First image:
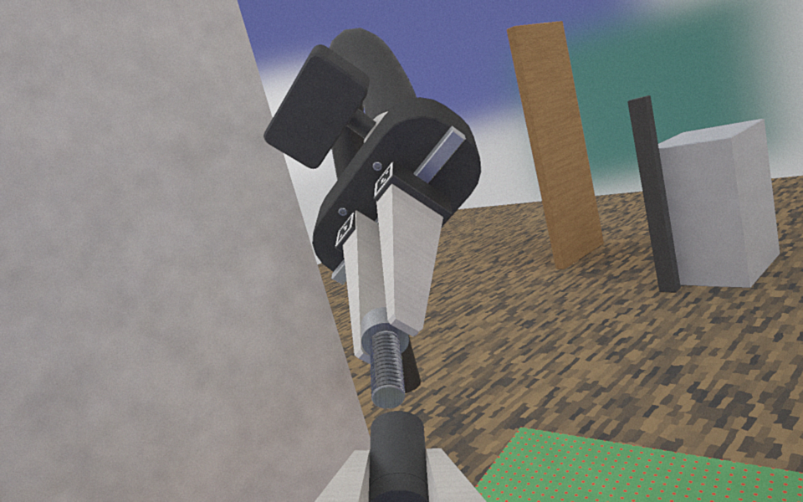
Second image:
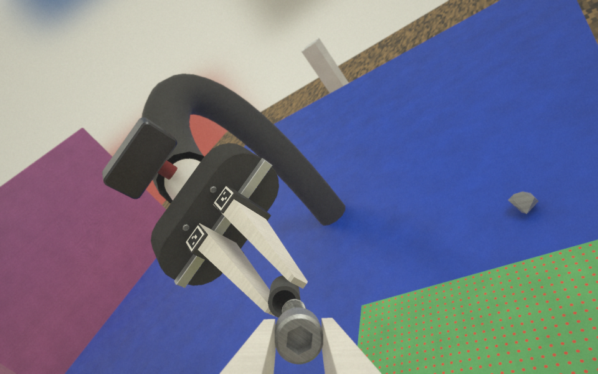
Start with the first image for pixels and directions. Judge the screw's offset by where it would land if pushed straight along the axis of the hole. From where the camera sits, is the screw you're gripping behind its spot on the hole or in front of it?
Behind
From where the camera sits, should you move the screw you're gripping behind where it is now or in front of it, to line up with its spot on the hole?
In front
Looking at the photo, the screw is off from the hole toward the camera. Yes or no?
No
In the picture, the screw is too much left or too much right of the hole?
Too much left
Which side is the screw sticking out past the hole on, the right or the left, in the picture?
left
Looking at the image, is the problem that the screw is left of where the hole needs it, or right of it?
It's left of it.
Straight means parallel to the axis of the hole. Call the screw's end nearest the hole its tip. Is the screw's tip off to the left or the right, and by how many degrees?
The right, 2°
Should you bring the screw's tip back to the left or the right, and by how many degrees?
The left, 2°
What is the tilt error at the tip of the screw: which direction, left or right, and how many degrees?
Right, 2°
